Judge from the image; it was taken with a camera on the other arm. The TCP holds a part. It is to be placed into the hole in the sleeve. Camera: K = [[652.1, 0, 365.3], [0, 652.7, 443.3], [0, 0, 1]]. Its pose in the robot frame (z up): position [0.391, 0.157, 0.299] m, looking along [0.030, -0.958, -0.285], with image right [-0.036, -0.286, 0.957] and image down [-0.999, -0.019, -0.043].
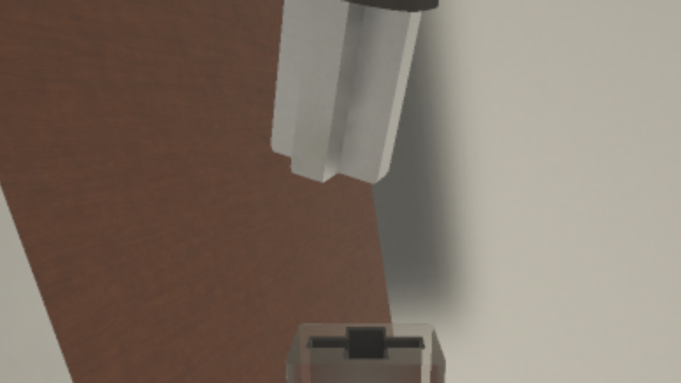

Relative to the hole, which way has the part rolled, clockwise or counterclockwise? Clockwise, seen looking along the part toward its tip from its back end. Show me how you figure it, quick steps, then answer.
Across its tip, its midline runs from [280, 147] to [379, 180]
Matched to the hole, that would run from [275, 152] to [382, 174]
So it's rolled about 18° clockwise
Answer: Clockwise

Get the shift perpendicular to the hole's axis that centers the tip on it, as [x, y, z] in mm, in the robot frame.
[-1.4, 0.3, 6.8]

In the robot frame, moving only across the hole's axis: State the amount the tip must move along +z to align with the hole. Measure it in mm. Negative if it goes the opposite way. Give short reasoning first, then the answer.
Move right ≈ 6.4 mm, along [-0.02, -0.31, 0.95]
Move to the far side ≈ -2.7 mm, along [0.45, -0.85, -0.27]
z: 6.4 × 0.95 + -2.7 × -0.27 = 6.8 mm
Answer: 6.8

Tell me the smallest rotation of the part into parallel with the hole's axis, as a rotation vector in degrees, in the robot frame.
[-4, 14, -12]

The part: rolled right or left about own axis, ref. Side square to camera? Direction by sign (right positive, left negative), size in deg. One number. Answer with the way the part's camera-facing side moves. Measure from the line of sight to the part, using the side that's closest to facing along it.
-20

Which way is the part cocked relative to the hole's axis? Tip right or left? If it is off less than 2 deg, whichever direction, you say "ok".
Left

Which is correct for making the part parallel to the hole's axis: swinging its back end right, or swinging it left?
Left

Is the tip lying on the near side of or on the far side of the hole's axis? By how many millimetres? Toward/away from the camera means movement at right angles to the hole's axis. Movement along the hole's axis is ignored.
Far side, 2.7 mm

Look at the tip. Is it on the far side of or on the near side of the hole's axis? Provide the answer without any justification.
Far side

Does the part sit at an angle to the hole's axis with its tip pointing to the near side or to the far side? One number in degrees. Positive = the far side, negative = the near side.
16

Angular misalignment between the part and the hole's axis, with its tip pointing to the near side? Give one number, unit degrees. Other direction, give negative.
-16

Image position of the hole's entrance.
[365, 341]

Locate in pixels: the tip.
[329, 163]

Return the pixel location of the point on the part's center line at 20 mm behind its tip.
[348, 33]

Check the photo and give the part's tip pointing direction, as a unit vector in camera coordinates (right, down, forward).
[-0.19, 0.75, 0.64]

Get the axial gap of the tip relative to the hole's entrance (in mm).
31.5 mm

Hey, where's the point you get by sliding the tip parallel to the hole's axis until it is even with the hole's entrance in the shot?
[333, 338]
